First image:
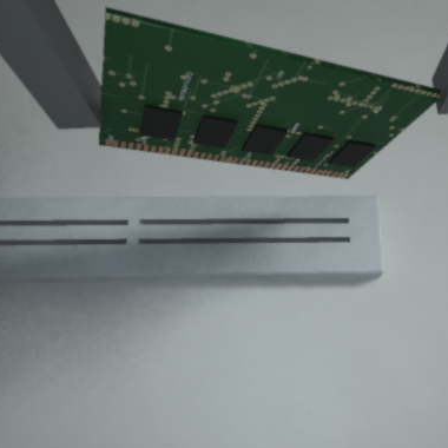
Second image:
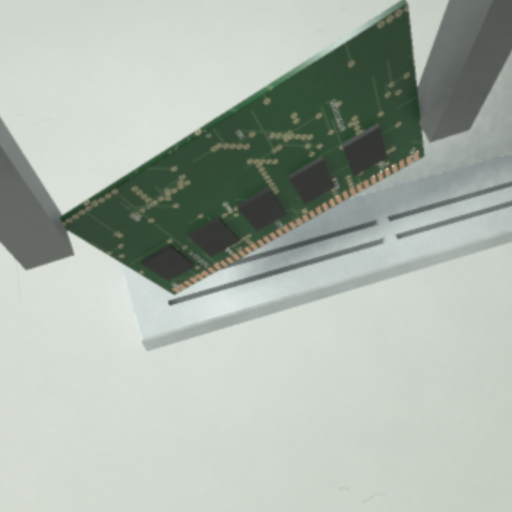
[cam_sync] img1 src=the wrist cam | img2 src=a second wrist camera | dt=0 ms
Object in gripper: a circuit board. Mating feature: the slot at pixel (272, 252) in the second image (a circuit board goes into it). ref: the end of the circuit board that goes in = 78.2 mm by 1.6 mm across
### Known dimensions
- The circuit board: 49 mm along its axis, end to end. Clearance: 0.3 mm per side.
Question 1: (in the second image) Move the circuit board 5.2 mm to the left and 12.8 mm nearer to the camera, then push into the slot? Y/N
No. That move goes the wrong way. Tilt the circuit board's top 19° to the right and 9° further from the camera, pivoting on its bottom. Roll it 3° clockwise, as seen from its top. Shift the circuit board 5.2 mm to the left and 12.8 mm further from the camera. Then slide it straight in.
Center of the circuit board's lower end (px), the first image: (236, 161)
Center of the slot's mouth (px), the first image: (244, 240)
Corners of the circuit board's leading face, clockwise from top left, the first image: (105, 141), (342, 174), (343, 178), (105, 146)
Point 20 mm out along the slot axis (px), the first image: (240, 221)
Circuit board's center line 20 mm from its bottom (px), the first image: (257, 127)
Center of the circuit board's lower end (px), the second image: (291, 228)
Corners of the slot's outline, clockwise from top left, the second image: (165, 280), (373, 220), (375, 225), (166, 285)
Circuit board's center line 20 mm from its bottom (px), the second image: (266, 193)
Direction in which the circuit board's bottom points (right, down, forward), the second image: [0.32, 0.15, 0.94]
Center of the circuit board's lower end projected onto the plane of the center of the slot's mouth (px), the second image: (286, 286)
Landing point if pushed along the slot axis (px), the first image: (244, 205)
